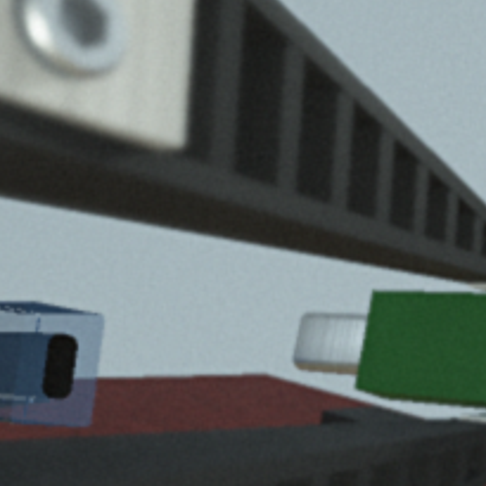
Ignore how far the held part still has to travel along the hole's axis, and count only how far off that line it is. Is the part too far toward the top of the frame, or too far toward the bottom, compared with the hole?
Too far toward the top
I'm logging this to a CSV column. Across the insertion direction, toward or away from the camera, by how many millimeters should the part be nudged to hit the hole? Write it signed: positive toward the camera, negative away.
25.3
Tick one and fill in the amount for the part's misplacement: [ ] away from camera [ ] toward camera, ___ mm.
Away from camera, 25.3 mm
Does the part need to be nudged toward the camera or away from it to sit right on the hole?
Toward it
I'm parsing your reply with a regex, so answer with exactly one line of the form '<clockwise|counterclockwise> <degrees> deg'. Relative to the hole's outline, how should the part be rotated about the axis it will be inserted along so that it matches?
counterclockwise 6 deg
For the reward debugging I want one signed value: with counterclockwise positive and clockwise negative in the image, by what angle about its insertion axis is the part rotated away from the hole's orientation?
-6°
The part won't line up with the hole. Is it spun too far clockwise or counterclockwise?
It's spun 6° too far clockwise.
